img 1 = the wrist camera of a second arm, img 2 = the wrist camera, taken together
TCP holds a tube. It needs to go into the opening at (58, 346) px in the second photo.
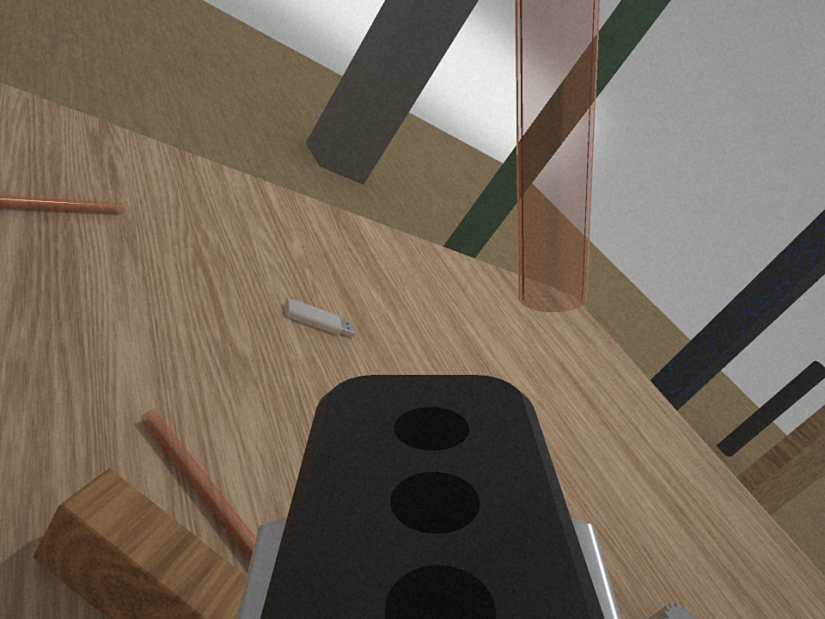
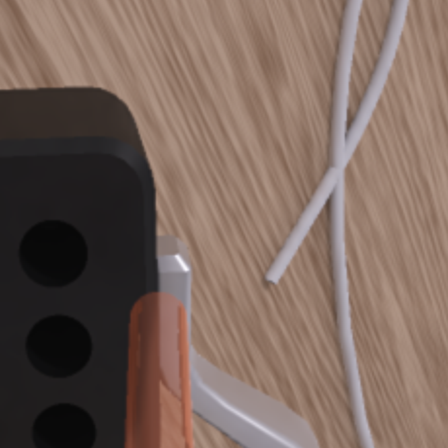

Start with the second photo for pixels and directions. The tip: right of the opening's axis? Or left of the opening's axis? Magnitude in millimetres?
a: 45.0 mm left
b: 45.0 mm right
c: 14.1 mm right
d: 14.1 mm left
c
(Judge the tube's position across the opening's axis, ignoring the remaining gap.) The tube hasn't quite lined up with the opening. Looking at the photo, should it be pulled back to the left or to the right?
It should be pulled back to the left.
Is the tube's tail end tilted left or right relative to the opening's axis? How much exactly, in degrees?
5.2 degrees left
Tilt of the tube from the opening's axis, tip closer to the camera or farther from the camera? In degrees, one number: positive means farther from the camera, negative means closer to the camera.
-1.9
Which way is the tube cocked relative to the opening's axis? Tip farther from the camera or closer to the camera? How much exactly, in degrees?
1.9 degrees closer
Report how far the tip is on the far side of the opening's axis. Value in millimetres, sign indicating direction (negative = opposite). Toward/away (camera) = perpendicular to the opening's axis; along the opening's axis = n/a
-9.0
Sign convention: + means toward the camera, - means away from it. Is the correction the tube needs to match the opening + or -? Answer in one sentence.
The correction is -.
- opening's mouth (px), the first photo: [434, 500]
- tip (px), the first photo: [552, 297]
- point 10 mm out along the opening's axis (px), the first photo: [436, 422]
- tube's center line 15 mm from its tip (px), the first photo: [554, 161]
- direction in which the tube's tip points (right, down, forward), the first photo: [0.09, 0.89, 0.44]
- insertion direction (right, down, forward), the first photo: [0.00, 0.92, 0.40]
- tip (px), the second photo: [158, 319]
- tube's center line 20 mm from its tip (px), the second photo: [159, 384]
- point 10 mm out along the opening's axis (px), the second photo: [60, 372]
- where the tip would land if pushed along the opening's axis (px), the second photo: [146, 272]
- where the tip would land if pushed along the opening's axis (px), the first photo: [537, 442]
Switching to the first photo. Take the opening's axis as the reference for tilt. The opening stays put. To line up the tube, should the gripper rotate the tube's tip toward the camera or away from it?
Rotate the tip 3.1° toward the camera.
